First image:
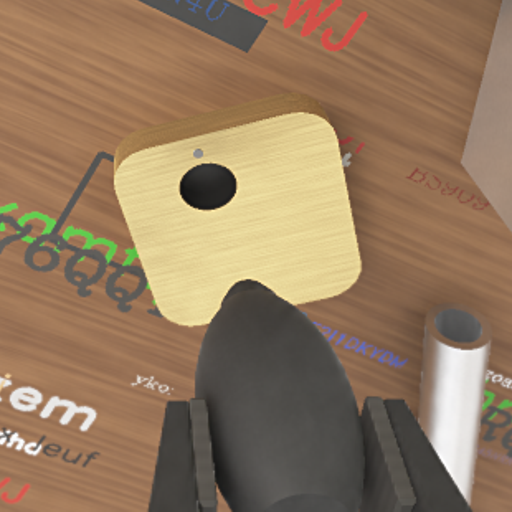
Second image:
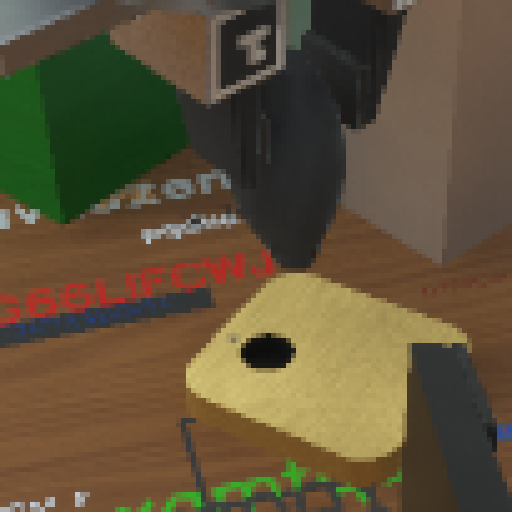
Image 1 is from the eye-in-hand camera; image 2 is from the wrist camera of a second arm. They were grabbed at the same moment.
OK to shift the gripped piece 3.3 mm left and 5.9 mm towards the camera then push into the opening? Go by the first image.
No. Swing the gripped piece's back end 6° away from the camera, pivoting on its tip. Then make that move, and slide it straight in.
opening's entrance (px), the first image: (208, 187)
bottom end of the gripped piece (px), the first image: (247, 295)
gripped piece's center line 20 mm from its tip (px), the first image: (268, 381)
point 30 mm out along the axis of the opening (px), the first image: (227, 294)
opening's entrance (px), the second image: (267, 352)
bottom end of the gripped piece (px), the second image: (296, 261)
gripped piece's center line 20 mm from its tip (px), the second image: (287, 175)
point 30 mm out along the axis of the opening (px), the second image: (262, 241)
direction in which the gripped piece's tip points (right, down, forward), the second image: [0.12, 0.76, 0.64]
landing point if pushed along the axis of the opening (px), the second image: (298, 354)
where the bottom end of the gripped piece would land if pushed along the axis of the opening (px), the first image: (228, 206)

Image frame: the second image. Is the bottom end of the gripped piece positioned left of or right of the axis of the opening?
right

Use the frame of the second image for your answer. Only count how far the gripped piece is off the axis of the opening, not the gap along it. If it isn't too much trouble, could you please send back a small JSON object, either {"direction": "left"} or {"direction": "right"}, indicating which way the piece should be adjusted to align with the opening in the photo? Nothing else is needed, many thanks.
{"direction": "left"}

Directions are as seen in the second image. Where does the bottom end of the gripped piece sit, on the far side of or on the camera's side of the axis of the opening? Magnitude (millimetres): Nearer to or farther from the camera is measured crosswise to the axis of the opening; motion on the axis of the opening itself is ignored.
camera's side, 0.9 mm
